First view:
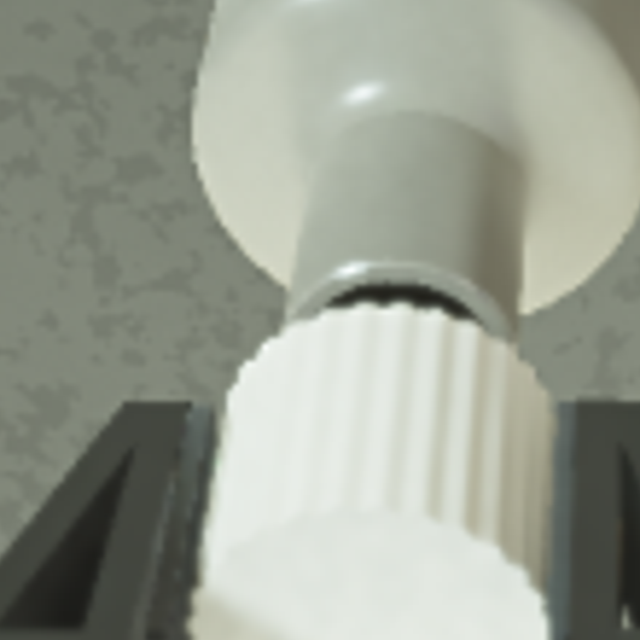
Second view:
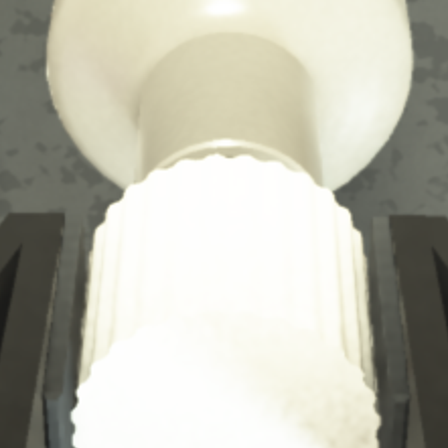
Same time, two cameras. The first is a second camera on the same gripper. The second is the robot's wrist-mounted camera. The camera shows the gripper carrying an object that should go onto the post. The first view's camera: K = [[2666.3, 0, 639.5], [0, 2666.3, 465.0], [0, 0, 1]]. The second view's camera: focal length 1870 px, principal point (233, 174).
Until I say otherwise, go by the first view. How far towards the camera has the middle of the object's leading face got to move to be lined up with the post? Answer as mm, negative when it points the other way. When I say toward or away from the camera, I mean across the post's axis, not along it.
0.6

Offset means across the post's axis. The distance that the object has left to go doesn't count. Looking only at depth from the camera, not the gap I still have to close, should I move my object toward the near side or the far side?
Toward the near side.

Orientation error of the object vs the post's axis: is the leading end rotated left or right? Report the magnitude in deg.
0 deg
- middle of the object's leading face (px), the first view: (392, 435)
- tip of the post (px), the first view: (399, 358)
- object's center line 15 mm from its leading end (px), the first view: (374, 608)
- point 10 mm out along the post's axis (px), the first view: (387, 463)
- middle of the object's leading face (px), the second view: (227, 270)
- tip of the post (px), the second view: (228, 223)
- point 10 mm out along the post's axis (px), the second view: (228, 304)
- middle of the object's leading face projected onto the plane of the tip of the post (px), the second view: (228, 217)
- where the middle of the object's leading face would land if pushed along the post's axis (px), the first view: (400, 365)
